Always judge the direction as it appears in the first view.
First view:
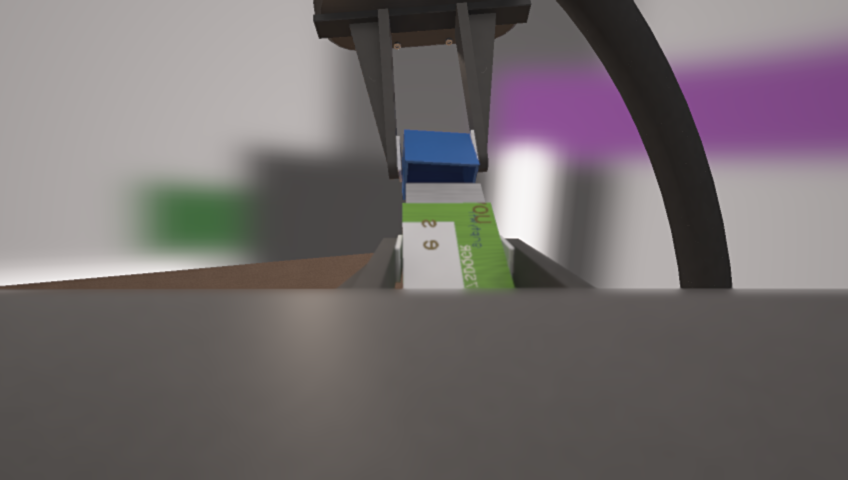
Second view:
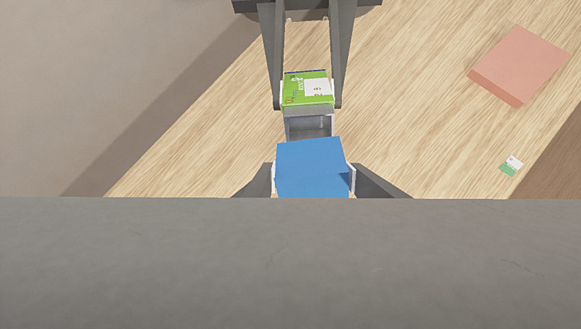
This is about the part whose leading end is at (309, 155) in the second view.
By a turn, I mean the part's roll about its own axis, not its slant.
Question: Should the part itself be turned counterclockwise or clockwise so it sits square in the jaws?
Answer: counterclockwise

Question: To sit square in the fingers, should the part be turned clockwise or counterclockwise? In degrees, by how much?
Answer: counterclockwise, 9°
